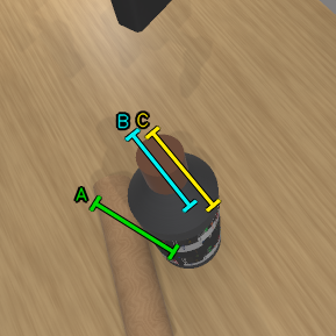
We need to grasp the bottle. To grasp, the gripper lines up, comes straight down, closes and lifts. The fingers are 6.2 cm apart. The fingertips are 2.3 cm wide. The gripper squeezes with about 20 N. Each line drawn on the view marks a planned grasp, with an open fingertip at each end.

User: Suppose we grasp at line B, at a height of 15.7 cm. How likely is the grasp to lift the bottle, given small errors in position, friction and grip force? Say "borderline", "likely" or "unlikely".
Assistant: likely
